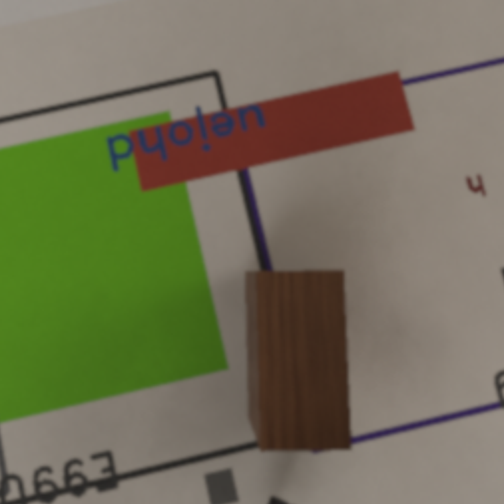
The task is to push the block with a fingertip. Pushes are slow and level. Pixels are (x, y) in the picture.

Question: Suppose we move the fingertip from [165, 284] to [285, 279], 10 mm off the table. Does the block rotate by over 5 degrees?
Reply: Yes.
